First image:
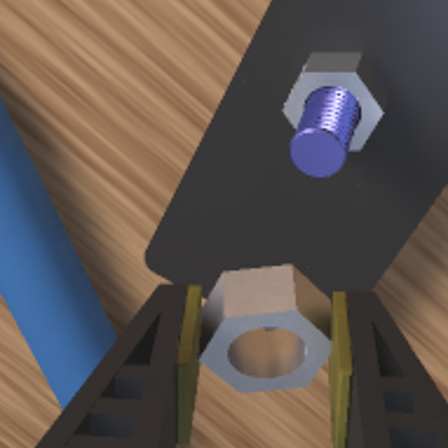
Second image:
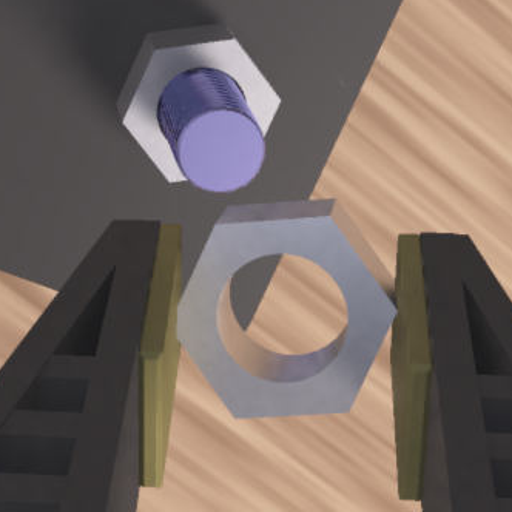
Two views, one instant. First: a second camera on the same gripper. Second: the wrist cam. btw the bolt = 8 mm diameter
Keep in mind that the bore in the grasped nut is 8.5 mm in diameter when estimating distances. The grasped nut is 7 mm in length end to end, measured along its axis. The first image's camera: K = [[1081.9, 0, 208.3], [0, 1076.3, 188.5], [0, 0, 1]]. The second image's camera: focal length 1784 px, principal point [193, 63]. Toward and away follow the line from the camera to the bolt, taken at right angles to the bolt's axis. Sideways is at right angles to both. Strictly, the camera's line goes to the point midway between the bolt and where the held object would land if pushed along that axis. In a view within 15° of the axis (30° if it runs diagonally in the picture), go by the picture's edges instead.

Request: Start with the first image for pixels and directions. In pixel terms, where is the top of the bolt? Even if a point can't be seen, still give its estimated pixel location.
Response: [317, 154]

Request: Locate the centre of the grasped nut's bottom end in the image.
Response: [263, 305]

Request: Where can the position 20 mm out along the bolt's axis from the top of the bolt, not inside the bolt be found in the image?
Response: [287, 237]

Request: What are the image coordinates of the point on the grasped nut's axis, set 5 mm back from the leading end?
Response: [266, 340]

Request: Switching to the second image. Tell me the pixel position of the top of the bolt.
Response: [221, 151]

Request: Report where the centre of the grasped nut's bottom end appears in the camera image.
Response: [291, 294]

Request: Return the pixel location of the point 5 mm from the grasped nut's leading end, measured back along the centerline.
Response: [284, 311]

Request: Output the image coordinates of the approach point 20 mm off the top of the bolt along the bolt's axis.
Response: [260, 231]

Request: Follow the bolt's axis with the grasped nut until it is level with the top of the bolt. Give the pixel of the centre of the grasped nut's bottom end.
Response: [220, 148]

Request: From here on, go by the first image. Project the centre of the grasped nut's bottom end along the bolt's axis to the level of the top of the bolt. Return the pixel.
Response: [317, 155]

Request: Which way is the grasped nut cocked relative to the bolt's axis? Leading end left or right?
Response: Left

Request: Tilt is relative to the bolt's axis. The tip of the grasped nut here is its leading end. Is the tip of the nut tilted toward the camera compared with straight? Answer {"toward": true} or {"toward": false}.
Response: {"toward": true}
